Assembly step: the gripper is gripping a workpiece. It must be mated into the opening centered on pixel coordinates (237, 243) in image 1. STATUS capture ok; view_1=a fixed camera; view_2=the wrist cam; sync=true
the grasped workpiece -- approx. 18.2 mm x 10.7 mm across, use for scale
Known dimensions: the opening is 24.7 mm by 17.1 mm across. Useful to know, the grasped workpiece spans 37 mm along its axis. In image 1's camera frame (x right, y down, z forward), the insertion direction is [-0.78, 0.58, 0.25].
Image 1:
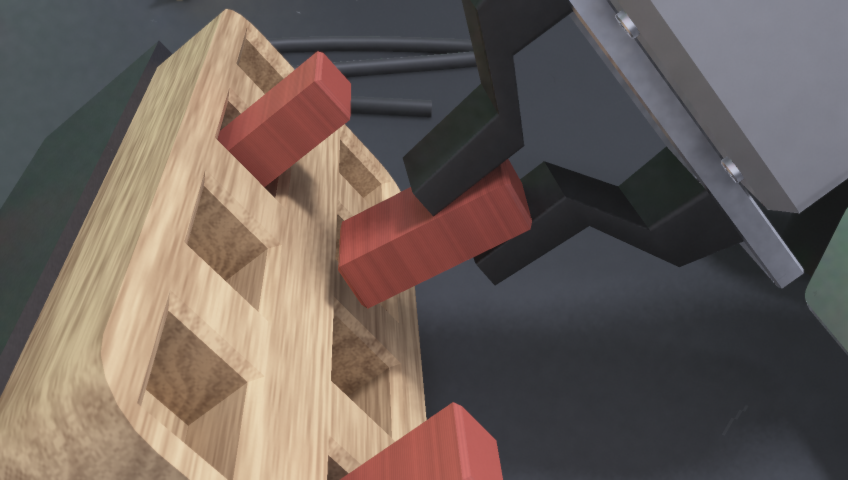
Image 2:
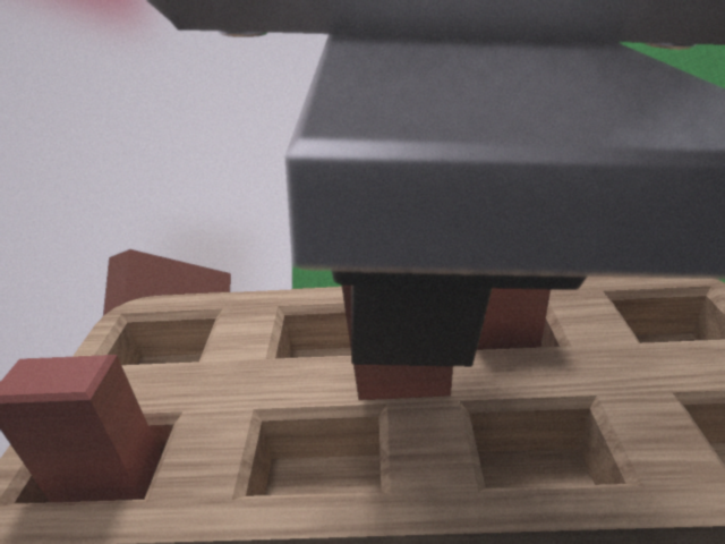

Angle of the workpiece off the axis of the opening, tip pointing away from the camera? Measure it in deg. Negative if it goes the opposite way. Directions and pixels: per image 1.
-3

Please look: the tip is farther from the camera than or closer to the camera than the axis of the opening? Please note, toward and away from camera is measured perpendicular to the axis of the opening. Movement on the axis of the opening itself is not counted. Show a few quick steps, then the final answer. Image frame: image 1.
Image 1: tip at [350, 266], opening at [237, 243]
Image 2: tip at [402, 378], opening at [327, 328]
Let g be the gap along the axis, d the offset away from image 1's camera, and s the offset downward in image 1
s ≈ 16.0 mm
In image 1 it looks 14.5 mm out along the axis: 0.92 g + 0.39 d - 0.02 s = 14.5
In image 2 it looks 14.0 mm across the axis (right is positive): 0.87 d - 0.48 s = 14.0
Solving: g = 5.5 mm, d = 24.9 mm
Final answer: farther

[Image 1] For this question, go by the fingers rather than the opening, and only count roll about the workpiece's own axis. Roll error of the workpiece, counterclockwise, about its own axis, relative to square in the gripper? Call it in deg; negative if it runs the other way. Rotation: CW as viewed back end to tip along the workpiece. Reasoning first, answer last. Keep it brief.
Across its tip, its midline runs from [339, 249] to [361, 282]
Square in the fingers, that would run from [339, 249] to [361, 282]
So it's rolled about 0°
Final answer: 0

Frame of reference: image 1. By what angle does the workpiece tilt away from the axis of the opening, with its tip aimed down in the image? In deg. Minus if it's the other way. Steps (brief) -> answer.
Tip at [350, 266]
30 mm back along its center line: [486, 198]
If it were straight, that would be at [470, 176]
The difference has a component of 27.3 px down in the image
At about 5.24 px/mm, that's 27.3 / 5.24 = 5.2 mm
Its back end leans asin(5.2 / 30) = 10° that way, so its tip points up in the image
Final answer: -10

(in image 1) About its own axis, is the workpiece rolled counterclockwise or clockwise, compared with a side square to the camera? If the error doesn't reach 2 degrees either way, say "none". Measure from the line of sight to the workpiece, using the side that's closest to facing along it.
counterclockwise

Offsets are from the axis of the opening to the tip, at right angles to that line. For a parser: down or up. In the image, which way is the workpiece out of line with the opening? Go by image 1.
down
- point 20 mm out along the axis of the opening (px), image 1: [322, 176]
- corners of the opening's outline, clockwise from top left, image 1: [211, 180], [274, 243], [265, 312], [193, 244]
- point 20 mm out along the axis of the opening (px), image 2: [318, 261]
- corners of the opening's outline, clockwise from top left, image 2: [283, 309], [375, 305], [376, 349], [273, 353]
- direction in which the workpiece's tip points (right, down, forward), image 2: [0.08, 0.72, 0.69]
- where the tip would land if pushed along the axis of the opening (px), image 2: [403, 397]
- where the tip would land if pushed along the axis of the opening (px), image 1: [329, 282]
